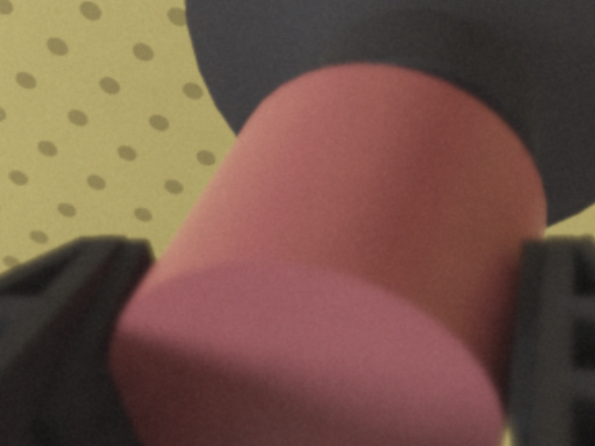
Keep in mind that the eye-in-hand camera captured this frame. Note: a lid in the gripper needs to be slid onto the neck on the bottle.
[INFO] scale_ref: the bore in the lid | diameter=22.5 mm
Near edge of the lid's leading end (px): (420, 71)

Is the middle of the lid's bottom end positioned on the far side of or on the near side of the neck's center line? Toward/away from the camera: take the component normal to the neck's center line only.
Near side
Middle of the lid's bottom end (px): (392, 202)
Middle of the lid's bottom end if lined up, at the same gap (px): (406, 212)
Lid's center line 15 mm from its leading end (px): (344, 322)
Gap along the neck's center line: 6.5 mm
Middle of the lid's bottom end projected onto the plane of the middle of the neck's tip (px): (402, 158)
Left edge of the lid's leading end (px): (237, 158)
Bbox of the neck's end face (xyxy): [297, 65, 531, 255]
